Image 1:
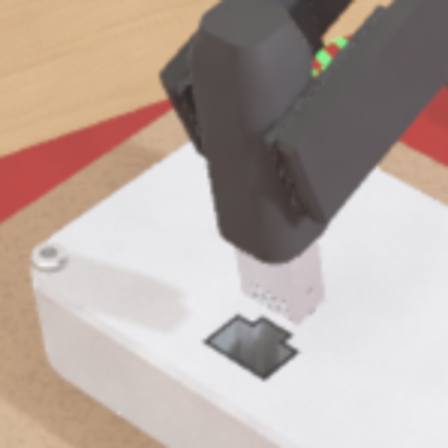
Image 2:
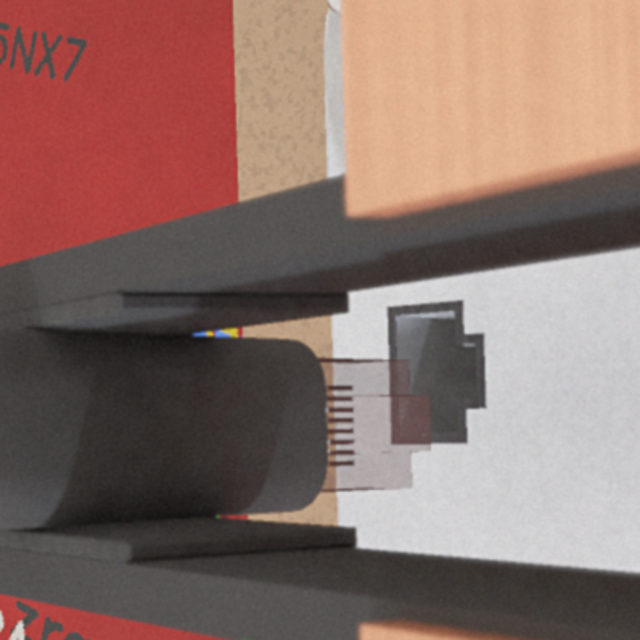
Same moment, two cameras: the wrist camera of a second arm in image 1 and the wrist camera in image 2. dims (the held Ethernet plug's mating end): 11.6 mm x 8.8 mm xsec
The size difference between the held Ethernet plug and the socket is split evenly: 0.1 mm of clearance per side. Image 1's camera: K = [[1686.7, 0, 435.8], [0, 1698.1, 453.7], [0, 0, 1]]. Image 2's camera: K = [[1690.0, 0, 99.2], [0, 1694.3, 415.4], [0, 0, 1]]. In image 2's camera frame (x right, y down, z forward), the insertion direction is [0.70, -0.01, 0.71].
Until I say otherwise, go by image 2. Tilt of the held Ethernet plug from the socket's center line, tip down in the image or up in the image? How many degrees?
0.6° down
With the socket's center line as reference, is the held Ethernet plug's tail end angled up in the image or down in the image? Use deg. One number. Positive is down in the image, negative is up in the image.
-0.6
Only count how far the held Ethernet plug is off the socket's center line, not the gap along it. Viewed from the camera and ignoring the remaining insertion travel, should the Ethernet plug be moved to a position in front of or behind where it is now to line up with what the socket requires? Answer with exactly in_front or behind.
behind
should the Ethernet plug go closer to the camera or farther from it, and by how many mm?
farther from the camera, 3.1 mm
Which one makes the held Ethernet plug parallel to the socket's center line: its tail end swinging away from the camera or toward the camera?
toward
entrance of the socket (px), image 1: (251, 346)
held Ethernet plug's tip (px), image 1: (283, 297)
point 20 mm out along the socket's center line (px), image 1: (245, 253)
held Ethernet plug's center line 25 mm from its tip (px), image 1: (266, 177)
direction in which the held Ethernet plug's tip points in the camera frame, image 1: [0.03, 0.62, 0.79]
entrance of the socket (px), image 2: (426, 373)
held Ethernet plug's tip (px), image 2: (384, 424)
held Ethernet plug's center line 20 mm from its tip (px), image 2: (229, 426)
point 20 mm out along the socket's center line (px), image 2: (301, 372)
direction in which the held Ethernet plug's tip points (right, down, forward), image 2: [0.76, 0.00, 0.65]
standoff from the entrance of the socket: 11.7 mm
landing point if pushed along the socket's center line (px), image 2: (454, 422)
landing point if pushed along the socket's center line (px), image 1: (286, 350)
